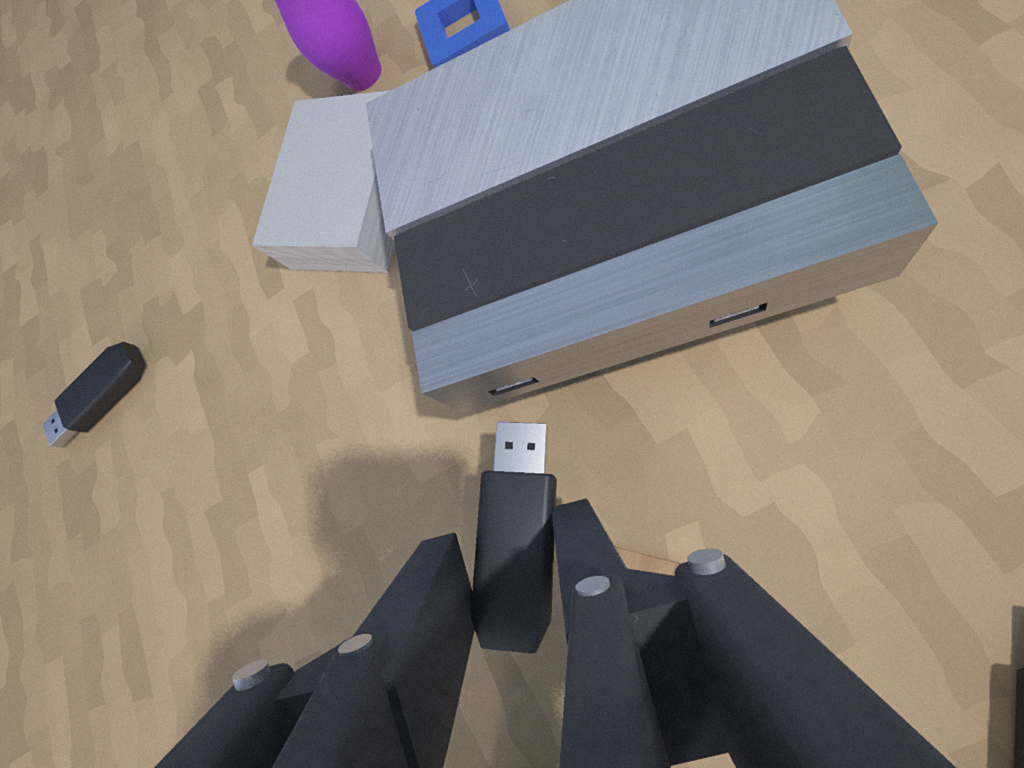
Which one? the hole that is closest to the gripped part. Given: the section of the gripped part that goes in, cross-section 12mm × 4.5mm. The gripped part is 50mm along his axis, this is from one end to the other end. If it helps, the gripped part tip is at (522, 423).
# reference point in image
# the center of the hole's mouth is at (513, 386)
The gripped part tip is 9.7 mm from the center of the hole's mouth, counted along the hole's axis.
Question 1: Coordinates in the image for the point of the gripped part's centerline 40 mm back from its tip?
(512, 600)
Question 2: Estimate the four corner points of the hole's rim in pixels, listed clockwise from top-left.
(487, 391), (533, 376), (539, 381), (494, 396)
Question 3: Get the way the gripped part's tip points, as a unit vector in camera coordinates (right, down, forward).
[0.06, -0.97, 0.25]
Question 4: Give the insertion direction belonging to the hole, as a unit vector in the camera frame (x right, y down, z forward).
[-0.20, -0.93, 0.32]
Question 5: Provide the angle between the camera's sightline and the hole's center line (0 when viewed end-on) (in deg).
72 degrees
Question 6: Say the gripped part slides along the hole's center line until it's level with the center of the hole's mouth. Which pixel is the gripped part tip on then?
(514, 386)
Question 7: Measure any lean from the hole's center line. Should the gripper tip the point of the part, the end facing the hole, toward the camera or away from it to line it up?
Away from it
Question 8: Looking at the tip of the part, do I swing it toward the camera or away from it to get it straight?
Away
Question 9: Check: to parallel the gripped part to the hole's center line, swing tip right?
no
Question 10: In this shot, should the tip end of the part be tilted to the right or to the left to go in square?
It should be tilted to the left.
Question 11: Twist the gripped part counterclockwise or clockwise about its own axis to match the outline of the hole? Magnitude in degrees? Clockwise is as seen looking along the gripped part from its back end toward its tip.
counterclockwise, 12 degrees
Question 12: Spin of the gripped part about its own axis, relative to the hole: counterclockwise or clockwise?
clockwise
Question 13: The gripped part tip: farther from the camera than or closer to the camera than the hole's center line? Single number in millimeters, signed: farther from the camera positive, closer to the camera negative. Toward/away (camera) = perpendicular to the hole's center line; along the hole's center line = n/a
0
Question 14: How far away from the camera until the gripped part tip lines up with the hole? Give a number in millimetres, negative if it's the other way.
0
